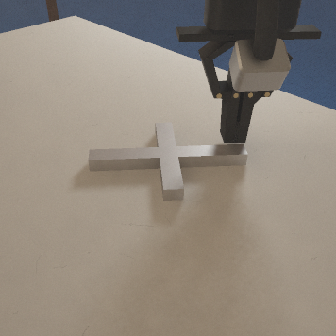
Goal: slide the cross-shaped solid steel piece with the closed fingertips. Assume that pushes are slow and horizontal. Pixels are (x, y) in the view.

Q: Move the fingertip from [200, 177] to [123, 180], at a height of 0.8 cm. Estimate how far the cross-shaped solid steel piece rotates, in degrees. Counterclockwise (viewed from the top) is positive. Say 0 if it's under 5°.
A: -47
